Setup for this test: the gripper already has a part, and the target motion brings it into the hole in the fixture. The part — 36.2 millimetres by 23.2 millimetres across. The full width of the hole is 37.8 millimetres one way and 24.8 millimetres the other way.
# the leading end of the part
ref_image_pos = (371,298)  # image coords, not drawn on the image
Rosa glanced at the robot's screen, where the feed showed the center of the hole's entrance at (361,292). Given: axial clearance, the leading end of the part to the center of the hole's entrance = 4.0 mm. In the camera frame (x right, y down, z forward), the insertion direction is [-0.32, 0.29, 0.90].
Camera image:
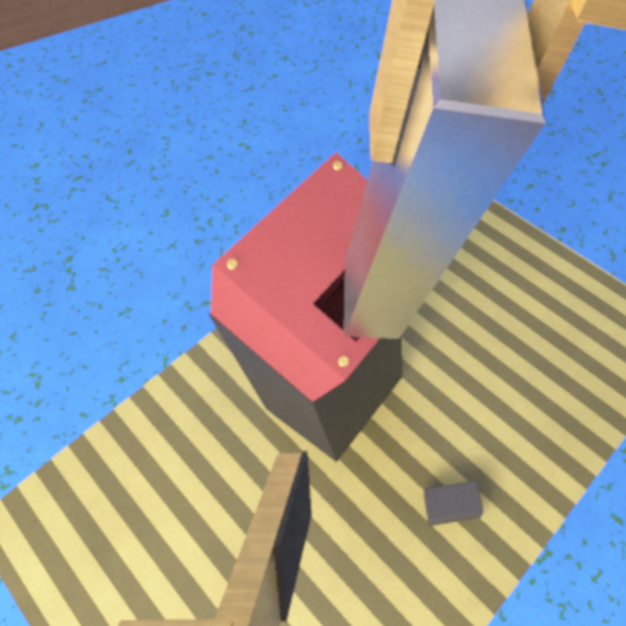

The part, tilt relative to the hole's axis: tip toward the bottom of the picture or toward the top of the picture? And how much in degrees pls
5 degrees down
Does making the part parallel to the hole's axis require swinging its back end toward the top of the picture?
No
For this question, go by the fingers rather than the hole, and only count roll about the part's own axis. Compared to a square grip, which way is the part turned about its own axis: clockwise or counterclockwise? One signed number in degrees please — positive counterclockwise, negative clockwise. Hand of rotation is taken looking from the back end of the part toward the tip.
0
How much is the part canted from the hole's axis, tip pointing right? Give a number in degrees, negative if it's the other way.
6
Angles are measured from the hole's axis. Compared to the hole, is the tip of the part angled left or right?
Right.
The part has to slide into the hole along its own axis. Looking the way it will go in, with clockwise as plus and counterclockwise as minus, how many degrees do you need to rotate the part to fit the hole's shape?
+38°
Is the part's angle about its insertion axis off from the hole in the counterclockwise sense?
Yes.
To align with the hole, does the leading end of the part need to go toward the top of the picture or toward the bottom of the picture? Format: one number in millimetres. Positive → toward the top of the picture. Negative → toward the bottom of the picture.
3.6
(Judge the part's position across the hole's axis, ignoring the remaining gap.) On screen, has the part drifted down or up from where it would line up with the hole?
Down
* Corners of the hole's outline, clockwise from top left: (366,245), (407,282), (356,342), (312,303)
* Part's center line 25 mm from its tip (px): (381,274)
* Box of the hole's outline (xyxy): [312, 245, 407, 342]
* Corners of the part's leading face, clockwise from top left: (347,261), (393,265), (395,336), (346,334)
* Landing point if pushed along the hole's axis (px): (368,301)
